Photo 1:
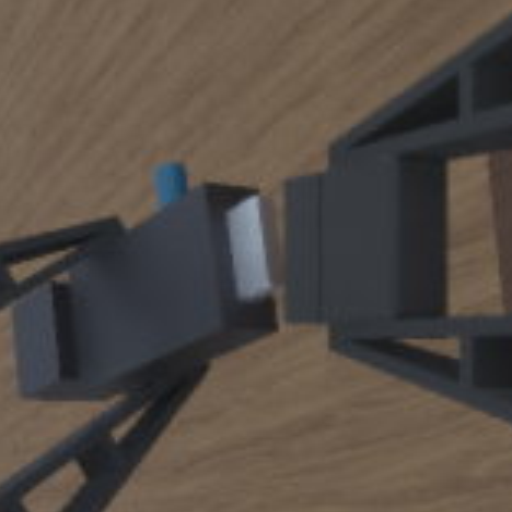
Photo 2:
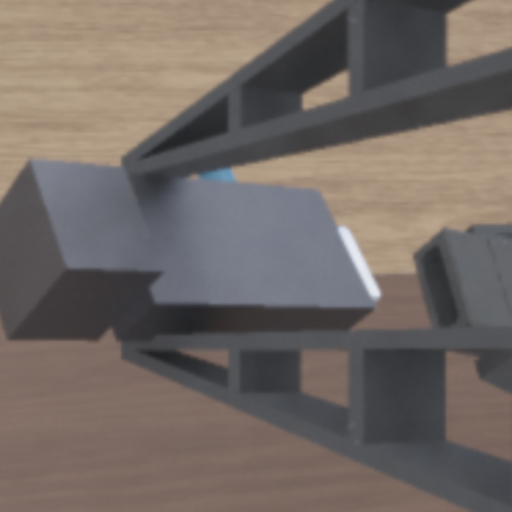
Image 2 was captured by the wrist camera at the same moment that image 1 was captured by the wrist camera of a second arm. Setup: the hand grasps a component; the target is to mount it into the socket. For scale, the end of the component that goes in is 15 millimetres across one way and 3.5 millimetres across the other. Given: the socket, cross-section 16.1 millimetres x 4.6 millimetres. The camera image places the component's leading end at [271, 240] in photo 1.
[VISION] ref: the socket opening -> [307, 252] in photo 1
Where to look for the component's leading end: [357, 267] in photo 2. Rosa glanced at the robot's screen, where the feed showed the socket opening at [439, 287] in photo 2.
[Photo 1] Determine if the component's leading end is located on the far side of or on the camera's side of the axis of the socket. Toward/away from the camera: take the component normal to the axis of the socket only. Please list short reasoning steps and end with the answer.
Photo 1: tip at [271, 240], socket at [307, 252]
Photo 2: tip at [357, 267], socket at [439, 287]
Let g be the gap along the axis, d the offset away from photo 1's camera, and s the offset downward in photo 1
s ≈ -2.6 mm
In photo 1 it looks 5.2 mm out along the axis: 0.58 g - 0.82 d - 0.01 s = 5.2
In photo 2 it looks 13.2 mm out along the axis: 0.79 g + 0.51 d - 0.34 s = 13.2
Solving: g = 13.5 mm, d = 3.2 mm
=> Far side
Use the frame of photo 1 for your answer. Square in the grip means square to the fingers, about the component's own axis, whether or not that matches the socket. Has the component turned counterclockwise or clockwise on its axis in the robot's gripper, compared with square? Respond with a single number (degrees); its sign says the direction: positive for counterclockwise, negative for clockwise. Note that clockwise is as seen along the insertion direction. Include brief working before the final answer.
Across its tip, its midline runs from [264, 196] to [277, 285]
Square in the fingers, that would run from [246, 200] to [295, 280]
So it's rolled about 31° counterclockwise
=> 31
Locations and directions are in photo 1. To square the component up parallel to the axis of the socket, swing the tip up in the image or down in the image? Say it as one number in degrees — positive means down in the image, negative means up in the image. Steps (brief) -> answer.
Tip at [271, 240]
50 mm back along its center line: [102, 330]
If it were straight, that would be at [122, 263]
The difference has a component of 62.5 px down in the image
At about 5.33 px/mm, that's 62.5 / 5.33 = 11.7 mm
Its rear end leans asin(11.7 / 50) = 14° that way, so its tip points up in the image
=> 14
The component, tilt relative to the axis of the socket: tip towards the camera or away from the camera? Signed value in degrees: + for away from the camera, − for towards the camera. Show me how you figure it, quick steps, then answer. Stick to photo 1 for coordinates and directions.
Tip at [271, 240]
50 mm back along its center line: [102, 330]
If it were straight, that would be at [122, 263]
The difference has a component of 32.7 px towards the camera
At about 4.81 px/mm, that's 32.7 / 4.81 = 6.8 mm
Its rear end leans asin(6.8 / 50) = 8° that way, so its tip points away from the camera
=> 8
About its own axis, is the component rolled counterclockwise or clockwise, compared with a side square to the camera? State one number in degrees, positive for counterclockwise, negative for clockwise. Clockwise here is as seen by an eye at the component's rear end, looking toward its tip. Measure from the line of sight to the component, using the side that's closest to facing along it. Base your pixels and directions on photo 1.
26
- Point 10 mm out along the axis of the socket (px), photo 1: [268, 258]
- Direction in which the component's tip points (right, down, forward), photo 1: [0.46, -0.25, -0.85]
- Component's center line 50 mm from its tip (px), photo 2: [118, 255]
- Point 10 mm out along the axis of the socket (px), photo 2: [389, 276]
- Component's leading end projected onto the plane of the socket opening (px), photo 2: [424, 281]
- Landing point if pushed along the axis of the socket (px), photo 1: [324, 232]
